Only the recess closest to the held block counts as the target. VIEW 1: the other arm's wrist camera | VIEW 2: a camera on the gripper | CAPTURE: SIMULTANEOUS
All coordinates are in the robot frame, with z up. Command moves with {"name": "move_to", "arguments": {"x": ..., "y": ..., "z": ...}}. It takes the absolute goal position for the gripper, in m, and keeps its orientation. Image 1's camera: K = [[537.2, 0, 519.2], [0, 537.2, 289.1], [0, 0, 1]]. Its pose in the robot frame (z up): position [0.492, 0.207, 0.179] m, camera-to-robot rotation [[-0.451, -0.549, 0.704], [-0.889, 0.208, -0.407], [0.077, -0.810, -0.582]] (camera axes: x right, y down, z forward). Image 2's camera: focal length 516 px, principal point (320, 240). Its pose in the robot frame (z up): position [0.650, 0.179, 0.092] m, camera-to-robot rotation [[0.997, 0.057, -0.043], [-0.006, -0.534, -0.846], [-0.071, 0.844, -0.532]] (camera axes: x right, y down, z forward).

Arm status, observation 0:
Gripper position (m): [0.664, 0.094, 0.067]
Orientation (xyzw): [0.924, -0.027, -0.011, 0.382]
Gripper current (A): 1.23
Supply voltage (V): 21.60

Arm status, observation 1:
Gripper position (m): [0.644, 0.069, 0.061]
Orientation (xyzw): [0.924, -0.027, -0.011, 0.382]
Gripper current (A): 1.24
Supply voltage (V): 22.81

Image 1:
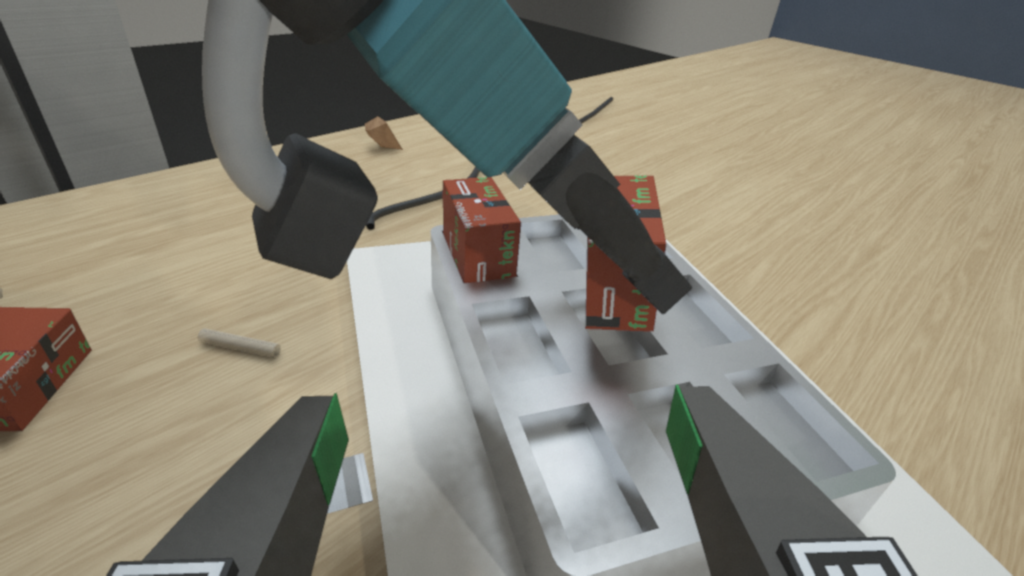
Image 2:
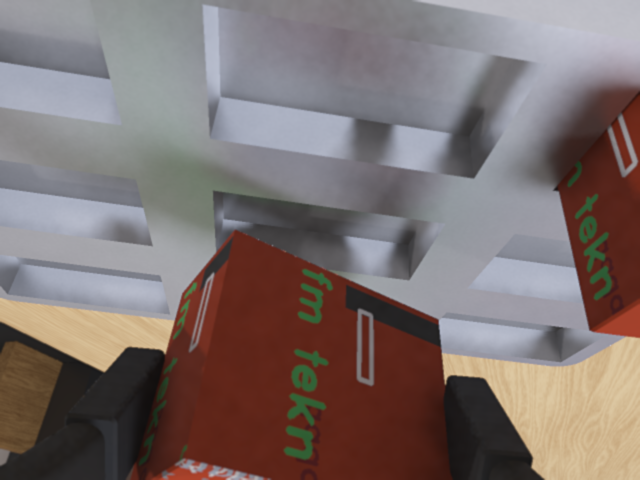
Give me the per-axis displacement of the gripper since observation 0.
[-0.020, -0.025, -0.006]
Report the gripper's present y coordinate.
0.069
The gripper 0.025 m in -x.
{"name": "move_to", "arguments": {"x": 0.619, "y": 0.069, "z": 0.061}}
